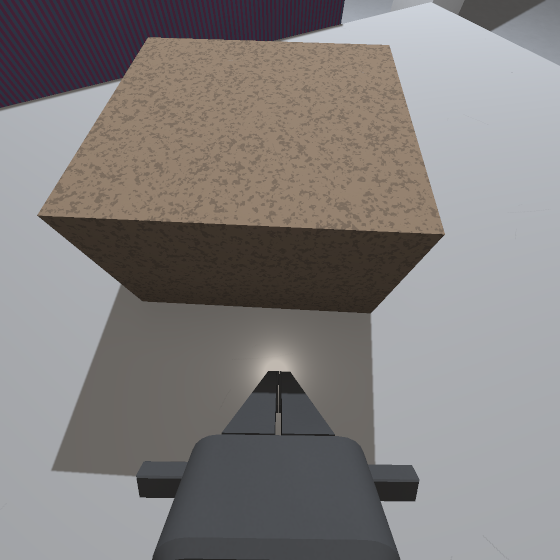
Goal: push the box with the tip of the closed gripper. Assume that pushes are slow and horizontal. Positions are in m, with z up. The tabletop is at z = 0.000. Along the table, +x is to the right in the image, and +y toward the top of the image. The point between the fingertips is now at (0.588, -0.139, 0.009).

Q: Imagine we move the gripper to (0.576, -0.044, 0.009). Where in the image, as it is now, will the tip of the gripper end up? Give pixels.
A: (263, 239)

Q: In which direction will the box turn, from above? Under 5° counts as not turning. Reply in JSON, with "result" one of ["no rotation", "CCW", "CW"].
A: {"result": "no rotation"}
